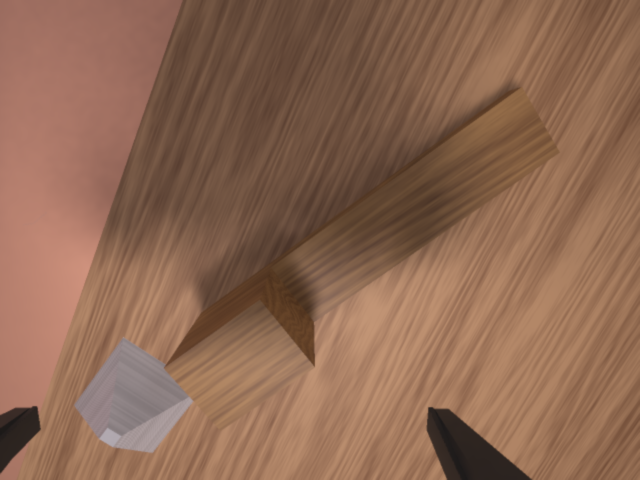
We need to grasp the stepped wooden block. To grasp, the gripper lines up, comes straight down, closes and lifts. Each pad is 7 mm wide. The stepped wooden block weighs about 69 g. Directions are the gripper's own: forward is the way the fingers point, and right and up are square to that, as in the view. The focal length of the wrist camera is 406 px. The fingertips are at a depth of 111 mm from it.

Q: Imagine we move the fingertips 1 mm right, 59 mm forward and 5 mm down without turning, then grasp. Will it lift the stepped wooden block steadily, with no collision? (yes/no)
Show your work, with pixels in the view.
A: Open fingertips: [136, 336] and [389, 338]
Their height above the table: 25 mm
Way in: clear.
The fingers overlap it by 25 mm from their tips.
Width at the pads: 53 mm
Once gripped, the pads press on it head-on.
Weight: about 69 g
Center of mass: [315, 283], 34 mm horizontally from the middle of where it's gripped
The pads can hold that.
Answer: yes

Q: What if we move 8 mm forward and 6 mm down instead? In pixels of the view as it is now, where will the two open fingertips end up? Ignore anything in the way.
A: [60, 418] and [417, 419]

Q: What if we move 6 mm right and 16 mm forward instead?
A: [94, 384] and [432, 385]
